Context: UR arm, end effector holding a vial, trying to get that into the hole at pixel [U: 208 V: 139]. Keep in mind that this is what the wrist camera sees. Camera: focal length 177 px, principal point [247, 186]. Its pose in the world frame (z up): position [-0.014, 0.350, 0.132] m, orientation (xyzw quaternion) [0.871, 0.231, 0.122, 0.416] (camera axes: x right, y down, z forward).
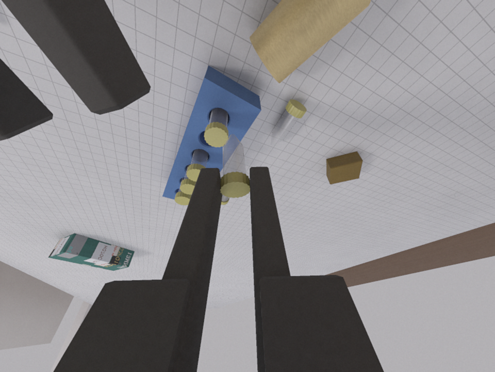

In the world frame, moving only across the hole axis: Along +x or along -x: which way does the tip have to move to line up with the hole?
-x

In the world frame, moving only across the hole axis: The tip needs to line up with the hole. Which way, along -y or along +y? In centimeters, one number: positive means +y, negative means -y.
-2.6

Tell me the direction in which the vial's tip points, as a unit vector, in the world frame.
[-0.10, 0.05, -0.99]

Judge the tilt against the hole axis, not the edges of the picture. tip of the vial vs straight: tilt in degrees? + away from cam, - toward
-4.6°

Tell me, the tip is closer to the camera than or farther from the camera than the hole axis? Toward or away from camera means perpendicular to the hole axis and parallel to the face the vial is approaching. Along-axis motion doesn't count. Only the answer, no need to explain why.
closer

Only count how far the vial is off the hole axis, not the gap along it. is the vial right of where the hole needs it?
yes

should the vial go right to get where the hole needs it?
no

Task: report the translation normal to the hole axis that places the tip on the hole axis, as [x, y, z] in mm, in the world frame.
[-7.6, -26.4, 0.0]

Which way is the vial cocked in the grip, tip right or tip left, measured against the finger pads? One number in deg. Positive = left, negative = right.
3.5

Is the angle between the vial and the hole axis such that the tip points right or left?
left

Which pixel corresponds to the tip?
[232, 135]

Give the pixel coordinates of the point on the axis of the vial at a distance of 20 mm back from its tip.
[233, 161]

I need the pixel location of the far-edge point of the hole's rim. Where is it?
[208, 146]

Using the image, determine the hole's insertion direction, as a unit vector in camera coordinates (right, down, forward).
[-0.02, -0.78, 0.62]

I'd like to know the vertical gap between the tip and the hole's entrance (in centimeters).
2.3
